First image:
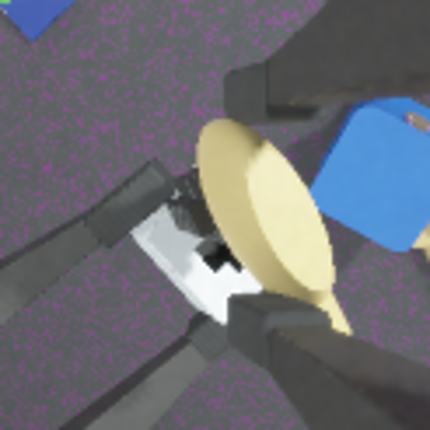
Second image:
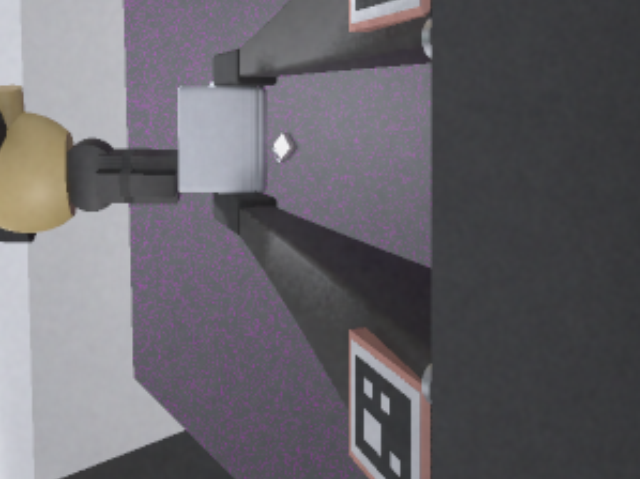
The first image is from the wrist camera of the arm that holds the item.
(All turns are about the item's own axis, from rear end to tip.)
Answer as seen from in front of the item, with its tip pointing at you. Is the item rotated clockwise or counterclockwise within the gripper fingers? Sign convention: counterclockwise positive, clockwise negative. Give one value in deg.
-27
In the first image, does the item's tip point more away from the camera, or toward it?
Away
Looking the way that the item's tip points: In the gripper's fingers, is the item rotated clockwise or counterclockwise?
Counterclockwise
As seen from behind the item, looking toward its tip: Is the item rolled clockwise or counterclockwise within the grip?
Counterclockwise
